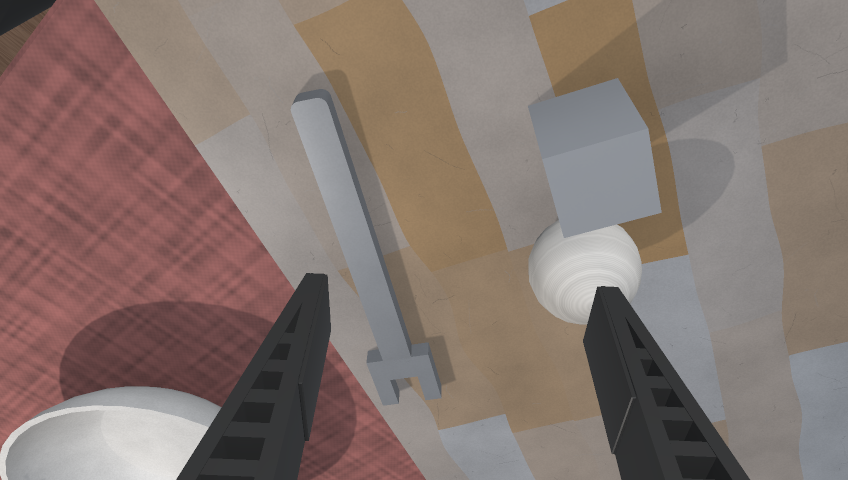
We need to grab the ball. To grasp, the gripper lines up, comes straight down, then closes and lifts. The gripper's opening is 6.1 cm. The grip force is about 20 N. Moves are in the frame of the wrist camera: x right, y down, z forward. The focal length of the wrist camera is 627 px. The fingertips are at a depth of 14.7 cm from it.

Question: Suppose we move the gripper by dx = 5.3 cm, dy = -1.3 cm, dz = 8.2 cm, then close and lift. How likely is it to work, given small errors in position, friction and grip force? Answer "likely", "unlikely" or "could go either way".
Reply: likely
